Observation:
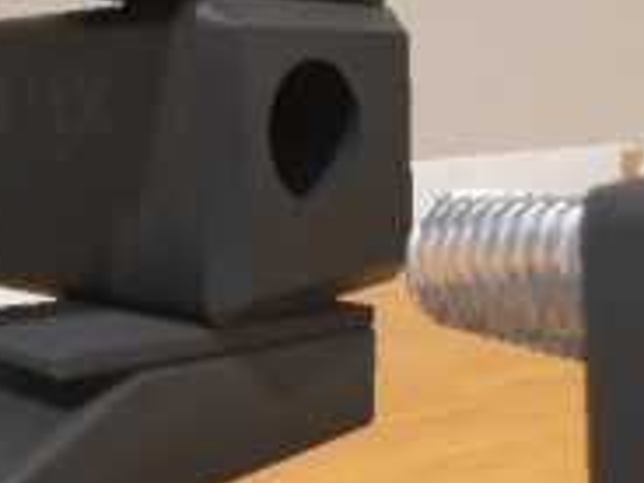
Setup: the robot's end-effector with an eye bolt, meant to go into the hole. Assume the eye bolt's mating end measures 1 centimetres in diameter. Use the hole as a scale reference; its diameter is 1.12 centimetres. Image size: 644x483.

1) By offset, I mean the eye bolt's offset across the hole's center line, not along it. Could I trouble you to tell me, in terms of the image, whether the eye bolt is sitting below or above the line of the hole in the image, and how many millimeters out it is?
Below, 8.7 mm
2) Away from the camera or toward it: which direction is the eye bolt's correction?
Toward the camera.
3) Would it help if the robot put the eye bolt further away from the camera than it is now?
No
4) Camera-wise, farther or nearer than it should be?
Farther
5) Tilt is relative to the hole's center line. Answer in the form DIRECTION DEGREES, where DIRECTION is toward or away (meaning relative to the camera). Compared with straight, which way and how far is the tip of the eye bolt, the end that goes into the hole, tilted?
away 20
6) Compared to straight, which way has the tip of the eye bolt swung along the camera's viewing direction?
Away from the camera
